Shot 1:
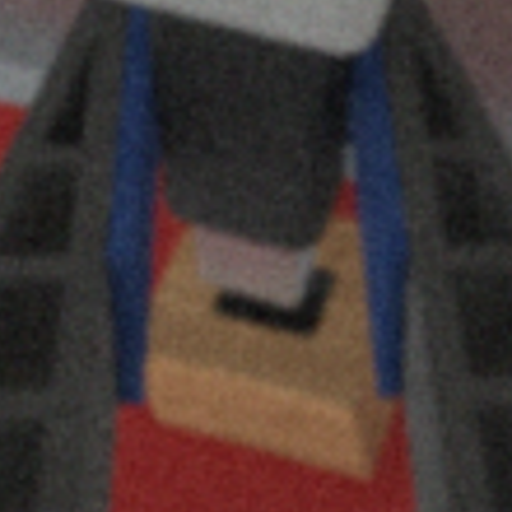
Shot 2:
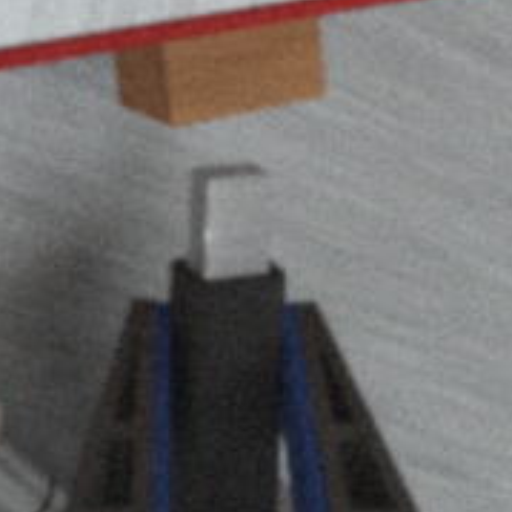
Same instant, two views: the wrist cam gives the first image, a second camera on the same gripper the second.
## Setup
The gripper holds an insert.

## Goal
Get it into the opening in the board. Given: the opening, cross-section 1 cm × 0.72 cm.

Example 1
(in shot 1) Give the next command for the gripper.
Tilt the insert's rear end 8.1° to the left, pivoting on its tip. Move the insert 0.8 mm to the right and 2.1 mm further from the camera. Then guide it straight in.
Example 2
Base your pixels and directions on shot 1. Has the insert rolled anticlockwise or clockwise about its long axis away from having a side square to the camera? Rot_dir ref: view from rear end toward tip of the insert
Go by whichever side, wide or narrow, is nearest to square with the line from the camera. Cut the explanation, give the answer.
clockwise
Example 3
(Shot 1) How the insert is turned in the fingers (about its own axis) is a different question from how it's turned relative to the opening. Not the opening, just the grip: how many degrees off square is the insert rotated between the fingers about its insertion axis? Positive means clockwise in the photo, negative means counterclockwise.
20.0°
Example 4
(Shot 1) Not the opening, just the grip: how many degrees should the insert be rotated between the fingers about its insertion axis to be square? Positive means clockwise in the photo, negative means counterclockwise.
-20.0°
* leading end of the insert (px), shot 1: [257, 266]
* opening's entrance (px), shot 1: [274, 292]
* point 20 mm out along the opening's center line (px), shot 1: [238, 165]
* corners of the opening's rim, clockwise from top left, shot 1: [237, 246], [340, 271], [314, 341], [208, 313]
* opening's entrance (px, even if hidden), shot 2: [220, 102]
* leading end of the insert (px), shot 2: [230, 170]
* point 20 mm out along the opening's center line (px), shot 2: [237, 259]
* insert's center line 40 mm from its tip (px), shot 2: [220, 488]
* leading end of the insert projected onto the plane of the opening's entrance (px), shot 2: [223, 105]
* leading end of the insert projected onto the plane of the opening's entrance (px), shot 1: [272, 314]
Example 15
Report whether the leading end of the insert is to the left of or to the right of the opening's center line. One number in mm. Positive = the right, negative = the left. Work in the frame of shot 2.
0.4
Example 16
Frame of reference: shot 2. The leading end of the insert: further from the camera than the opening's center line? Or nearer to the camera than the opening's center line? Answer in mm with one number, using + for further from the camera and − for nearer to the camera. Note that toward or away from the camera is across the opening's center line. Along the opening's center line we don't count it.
-2.2
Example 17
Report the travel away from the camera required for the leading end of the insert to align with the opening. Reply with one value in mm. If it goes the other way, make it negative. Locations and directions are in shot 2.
2.2
